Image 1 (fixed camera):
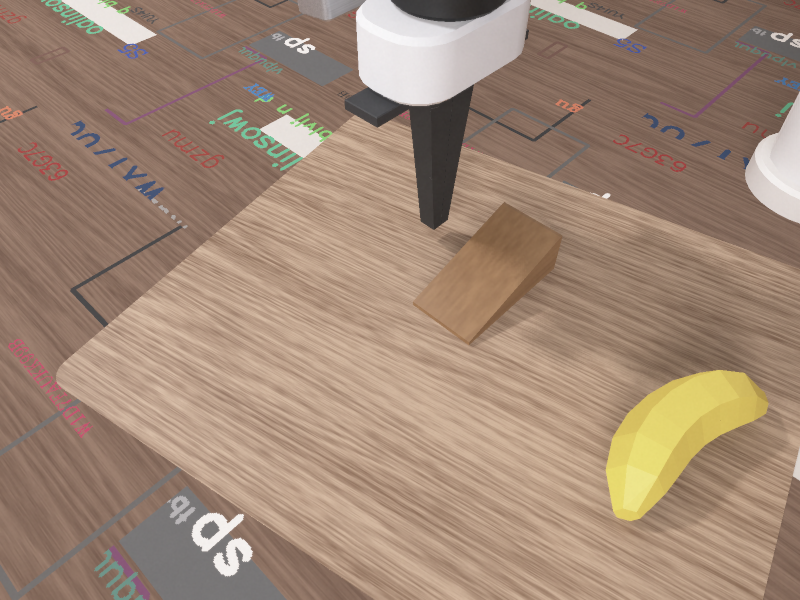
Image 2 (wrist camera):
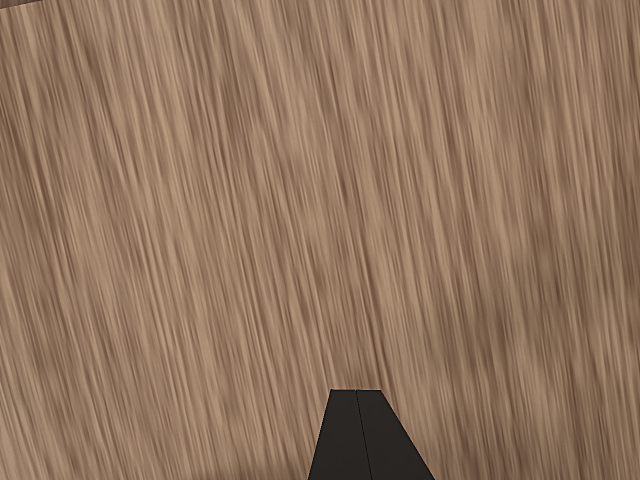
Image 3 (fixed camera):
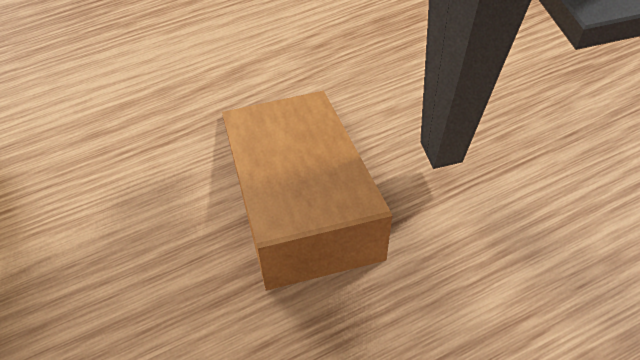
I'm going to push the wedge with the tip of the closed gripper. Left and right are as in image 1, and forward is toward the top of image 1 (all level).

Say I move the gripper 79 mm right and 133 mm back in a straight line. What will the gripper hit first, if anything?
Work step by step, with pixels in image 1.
Path of the gripper's tip: [434, 222] to [594, 396]
Height above the table: 12 mm to 12 mm
After 27 mm, a finger hits the wedge at [472, 236].
Answer: The wedge
